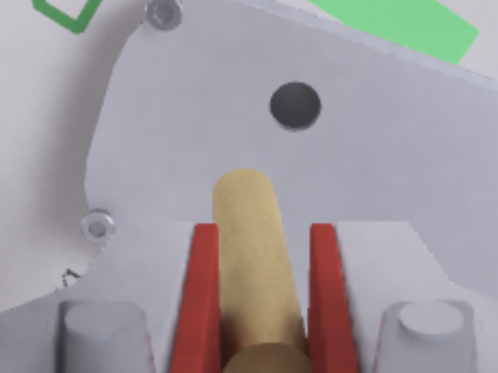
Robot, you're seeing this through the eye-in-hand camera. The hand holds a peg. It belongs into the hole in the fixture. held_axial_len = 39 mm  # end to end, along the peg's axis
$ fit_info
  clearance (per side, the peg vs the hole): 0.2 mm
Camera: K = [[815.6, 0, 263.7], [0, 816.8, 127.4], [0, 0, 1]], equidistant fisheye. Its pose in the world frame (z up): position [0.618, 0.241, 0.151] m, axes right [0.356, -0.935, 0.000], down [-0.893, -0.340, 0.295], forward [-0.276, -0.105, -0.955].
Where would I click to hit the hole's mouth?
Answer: [295, 106]

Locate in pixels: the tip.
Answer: [243, 197]

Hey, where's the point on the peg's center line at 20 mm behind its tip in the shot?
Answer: [254, 274]

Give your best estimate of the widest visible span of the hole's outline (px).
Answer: 52

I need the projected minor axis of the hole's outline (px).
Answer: 50

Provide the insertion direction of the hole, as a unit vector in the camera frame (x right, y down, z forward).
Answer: [0.00, -0.30, 0.96]

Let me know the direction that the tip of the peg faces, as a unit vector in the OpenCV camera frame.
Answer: [-0.08, -0.36, 0.93]

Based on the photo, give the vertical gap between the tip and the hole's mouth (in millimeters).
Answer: 33

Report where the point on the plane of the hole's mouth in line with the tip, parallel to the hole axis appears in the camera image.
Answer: [248, 125]

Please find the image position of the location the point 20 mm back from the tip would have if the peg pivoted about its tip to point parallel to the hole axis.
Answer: [239, 264]

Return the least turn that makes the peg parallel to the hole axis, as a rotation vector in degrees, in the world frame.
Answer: [-6, 2, 0]

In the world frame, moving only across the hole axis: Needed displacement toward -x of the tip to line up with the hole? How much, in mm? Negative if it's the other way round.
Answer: -6

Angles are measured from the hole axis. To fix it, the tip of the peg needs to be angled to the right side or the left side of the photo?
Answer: It needs to be angled to the right side.

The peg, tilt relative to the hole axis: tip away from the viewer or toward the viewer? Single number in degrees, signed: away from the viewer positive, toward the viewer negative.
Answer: -4.1

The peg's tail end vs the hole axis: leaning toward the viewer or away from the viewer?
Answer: Away

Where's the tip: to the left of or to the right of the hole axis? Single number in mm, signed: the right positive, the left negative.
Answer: -8

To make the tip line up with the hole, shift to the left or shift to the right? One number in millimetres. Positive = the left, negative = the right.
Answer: -8

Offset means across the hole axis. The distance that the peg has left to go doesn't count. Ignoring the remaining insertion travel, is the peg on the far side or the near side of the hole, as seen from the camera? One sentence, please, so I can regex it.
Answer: It is on the far side.

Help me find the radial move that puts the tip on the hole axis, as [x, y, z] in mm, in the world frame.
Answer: [5.9, -6.4, 0.0]
